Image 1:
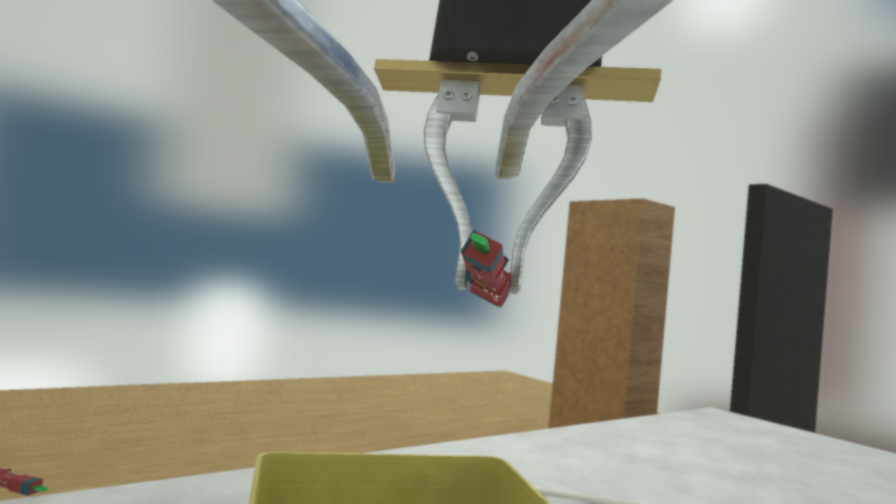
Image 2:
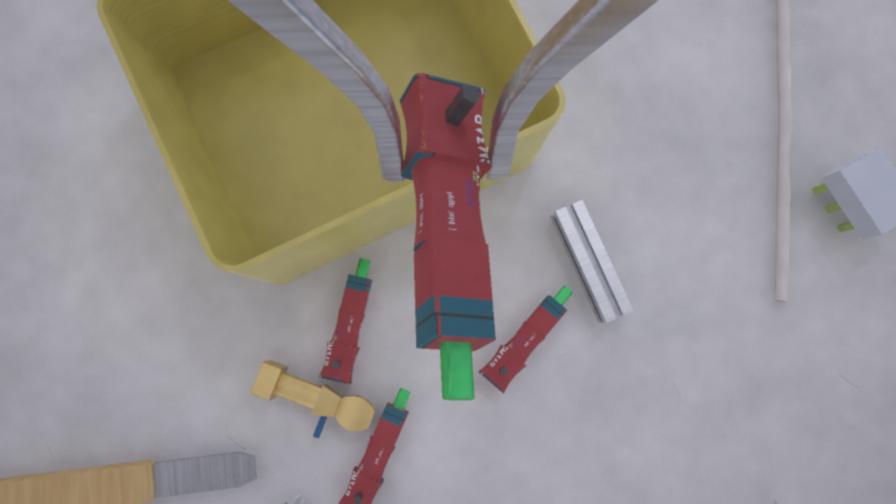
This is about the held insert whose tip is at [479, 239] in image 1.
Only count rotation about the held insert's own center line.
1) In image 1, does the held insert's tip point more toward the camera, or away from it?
toward

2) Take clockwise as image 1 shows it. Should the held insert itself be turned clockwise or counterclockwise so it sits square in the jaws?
counterclockwise

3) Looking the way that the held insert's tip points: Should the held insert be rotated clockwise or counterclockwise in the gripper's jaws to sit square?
clockwise
